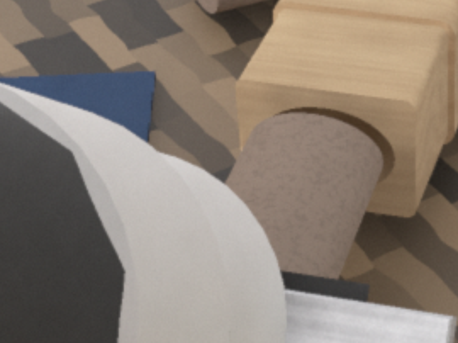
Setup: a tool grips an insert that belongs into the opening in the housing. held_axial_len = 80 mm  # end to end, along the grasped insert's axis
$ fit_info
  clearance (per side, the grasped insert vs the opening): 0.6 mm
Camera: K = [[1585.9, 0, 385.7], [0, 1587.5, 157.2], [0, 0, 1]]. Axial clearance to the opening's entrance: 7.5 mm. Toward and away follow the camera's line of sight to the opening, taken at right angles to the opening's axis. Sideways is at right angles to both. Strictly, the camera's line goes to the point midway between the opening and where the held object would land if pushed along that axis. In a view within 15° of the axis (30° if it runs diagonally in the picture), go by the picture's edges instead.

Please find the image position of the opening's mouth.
[326, 149]
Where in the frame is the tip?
[315, 152]
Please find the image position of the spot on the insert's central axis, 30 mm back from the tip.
[281, 226]
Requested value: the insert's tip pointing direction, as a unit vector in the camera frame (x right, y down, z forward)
[0.25, -0.62, 0.74]
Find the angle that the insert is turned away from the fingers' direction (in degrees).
45°
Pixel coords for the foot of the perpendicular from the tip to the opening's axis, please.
[318, 165]
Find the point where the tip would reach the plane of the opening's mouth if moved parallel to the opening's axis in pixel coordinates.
[323, 136]
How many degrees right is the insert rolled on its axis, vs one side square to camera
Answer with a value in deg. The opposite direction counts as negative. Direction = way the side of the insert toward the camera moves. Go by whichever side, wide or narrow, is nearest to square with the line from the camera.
-22
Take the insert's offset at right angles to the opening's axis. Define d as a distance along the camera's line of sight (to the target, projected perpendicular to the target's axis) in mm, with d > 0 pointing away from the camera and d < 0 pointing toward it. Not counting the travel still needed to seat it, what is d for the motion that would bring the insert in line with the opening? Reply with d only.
4
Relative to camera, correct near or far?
Far
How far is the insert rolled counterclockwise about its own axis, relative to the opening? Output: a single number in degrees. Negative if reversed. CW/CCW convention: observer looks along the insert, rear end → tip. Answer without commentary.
0
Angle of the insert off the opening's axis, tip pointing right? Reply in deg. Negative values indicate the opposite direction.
-2
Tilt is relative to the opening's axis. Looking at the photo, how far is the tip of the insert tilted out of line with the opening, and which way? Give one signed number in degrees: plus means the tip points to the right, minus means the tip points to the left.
-2°
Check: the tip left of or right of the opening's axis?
Left
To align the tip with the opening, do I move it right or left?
Right
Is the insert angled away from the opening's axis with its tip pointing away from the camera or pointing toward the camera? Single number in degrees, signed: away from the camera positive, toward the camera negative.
-4
